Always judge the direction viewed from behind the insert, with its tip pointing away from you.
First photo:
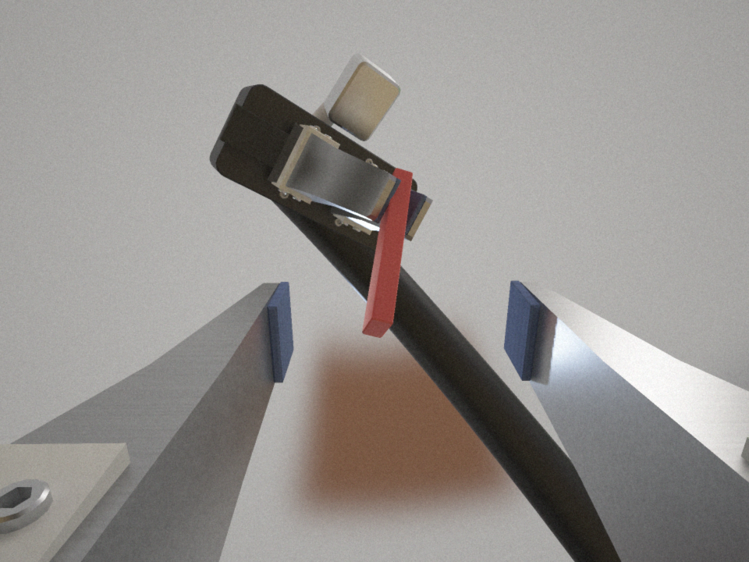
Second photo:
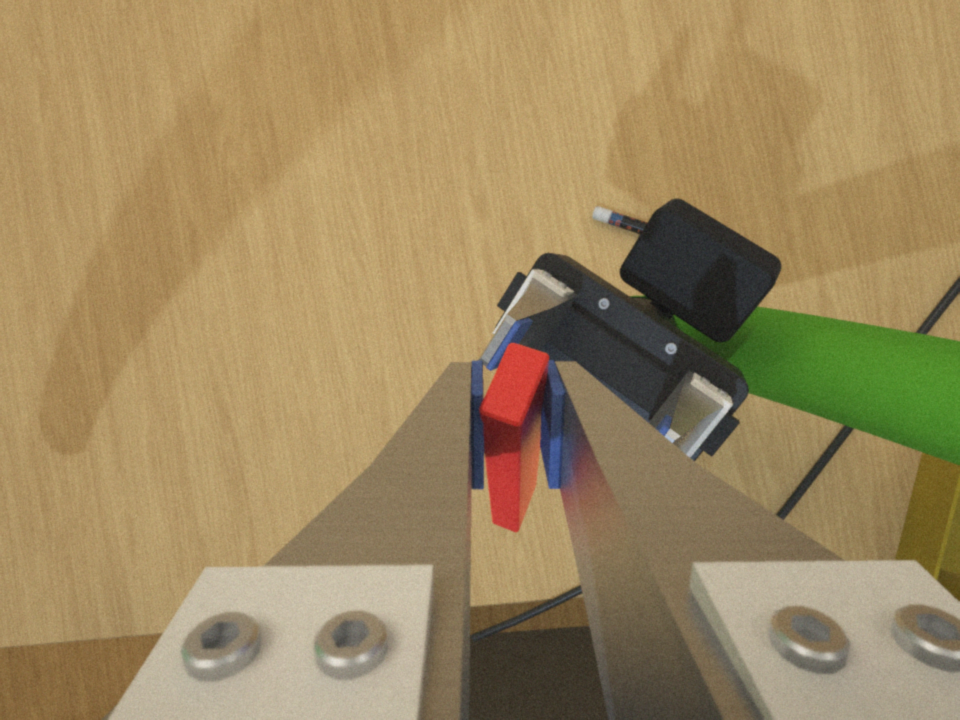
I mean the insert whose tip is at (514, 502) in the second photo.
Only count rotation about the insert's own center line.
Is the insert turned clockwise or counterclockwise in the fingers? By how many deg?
clockwise, 22.9°
